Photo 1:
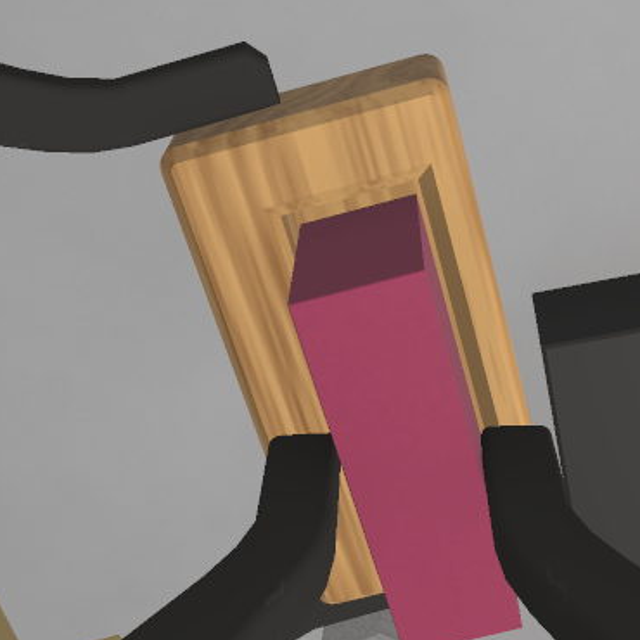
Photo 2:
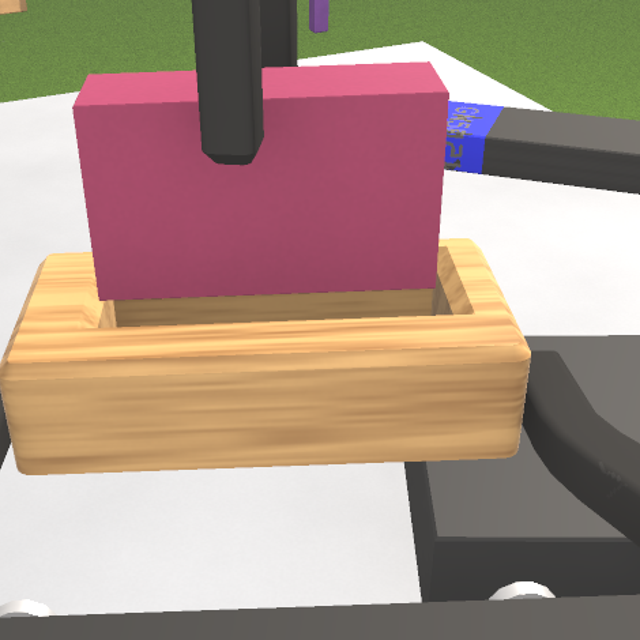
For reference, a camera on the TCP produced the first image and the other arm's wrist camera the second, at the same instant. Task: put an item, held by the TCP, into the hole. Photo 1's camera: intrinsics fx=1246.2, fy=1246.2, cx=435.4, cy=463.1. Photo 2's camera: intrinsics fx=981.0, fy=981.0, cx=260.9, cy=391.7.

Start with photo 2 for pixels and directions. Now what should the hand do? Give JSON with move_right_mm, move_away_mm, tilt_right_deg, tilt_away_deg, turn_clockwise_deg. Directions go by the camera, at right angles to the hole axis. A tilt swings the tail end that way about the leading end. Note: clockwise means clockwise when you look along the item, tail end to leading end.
{"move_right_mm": 1.0, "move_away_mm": -1.0, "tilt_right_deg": 0, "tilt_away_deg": 0, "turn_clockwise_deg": 0}
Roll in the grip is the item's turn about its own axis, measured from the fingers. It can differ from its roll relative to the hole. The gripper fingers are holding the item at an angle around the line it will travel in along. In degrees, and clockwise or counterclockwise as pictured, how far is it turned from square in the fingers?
13 degrees, counterclockwise
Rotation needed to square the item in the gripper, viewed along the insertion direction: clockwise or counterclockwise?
Clockwise
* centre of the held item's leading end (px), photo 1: (407, 377)
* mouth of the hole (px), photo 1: (401, 381)
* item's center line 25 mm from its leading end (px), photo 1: (413, 476)
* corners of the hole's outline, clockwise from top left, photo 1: (279, 221), (418, 184), (508, 521), (386, 550)
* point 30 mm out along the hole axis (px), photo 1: (407, 502)
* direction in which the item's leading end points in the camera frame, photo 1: [-0.05, -0.48, 0.88]
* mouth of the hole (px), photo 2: (273, 284)
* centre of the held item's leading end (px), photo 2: (266, 271)
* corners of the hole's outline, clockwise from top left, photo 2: (108, 264), (435, 252), (456, 307), (94, 320)
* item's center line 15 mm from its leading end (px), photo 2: (262, 166)
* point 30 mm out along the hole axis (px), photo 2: (267, 60)
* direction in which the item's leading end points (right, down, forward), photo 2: [0.03, 0.84, 0.54]
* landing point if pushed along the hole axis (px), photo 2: (266, 281)
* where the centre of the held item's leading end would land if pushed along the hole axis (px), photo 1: (407, 372)
